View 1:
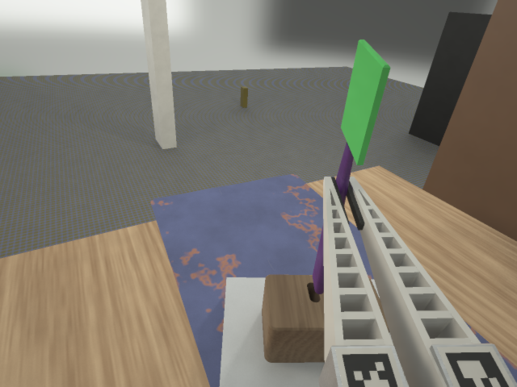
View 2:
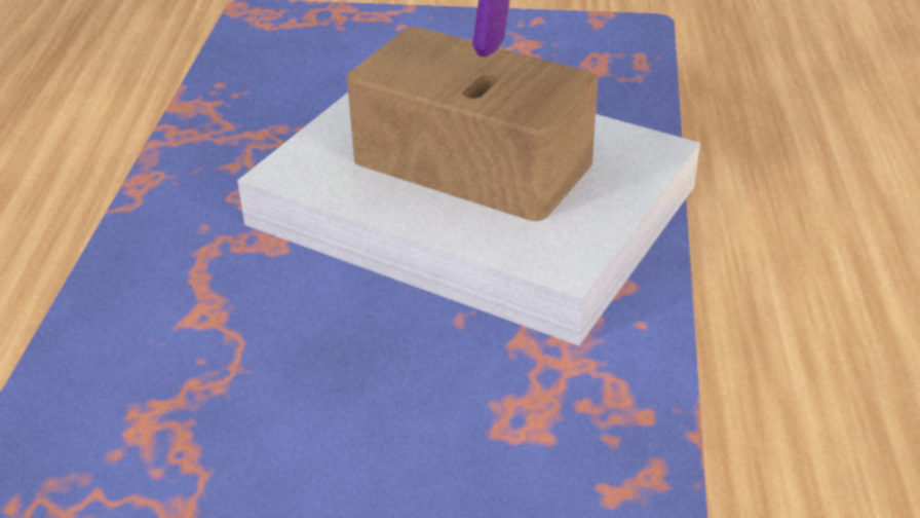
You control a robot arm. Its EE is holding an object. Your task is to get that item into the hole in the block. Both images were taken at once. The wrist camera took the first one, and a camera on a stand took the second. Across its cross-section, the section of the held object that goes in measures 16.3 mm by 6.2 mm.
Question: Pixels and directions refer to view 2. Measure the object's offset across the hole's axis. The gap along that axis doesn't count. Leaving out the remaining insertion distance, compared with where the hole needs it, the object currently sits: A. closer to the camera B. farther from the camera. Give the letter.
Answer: B

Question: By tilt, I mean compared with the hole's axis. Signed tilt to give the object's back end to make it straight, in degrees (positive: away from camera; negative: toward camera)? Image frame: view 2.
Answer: -6°

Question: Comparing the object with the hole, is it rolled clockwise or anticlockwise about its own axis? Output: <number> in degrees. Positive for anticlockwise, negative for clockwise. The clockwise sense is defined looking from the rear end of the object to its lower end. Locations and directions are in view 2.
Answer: -1

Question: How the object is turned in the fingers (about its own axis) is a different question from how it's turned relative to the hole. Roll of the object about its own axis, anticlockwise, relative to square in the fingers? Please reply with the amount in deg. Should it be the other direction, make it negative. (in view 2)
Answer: 0

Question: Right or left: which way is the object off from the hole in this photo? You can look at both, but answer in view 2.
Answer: It's off to the right.

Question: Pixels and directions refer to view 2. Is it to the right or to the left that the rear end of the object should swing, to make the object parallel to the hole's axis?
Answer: left

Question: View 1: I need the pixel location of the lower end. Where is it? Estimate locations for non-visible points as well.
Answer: [317, 286]

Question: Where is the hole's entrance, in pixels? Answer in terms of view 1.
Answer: [313, 292]

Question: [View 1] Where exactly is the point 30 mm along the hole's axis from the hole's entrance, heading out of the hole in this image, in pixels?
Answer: [320, 261]

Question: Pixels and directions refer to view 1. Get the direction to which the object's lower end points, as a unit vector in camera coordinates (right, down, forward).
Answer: [-0.01, 0.76, 0.65]

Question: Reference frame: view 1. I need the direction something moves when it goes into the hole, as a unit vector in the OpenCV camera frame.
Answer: [-0.07, 0.86, 0.51]

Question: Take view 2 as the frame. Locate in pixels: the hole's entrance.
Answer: [480, 86]

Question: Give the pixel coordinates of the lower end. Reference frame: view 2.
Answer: [486, 52]

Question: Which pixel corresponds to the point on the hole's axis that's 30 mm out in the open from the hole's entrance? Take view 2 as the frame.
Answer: [479, 7]

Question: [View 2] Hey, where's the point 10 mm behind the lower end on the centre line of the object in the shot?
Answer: [490, 25]

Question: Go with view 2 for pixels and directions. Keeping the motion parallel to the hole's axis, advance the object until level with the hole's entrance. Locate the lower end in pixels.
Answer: [486, 80]

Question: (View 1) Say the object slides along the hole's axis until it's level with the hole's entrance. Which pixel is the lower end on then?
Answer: [314, 297]

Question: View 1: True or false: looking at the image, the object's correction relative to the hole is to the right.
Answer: False

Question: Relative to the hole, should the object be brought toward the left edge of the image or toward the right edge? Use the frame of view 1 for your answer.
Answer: It should be brought toward the left edge.

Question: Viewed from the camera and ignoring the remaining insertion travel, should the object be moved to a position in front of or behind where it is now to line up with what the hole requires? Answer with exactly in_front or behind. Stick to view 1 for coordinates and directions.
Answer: behind

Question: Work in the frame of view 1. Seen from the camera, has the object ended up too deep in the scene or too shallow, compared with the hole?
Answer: Too shallow
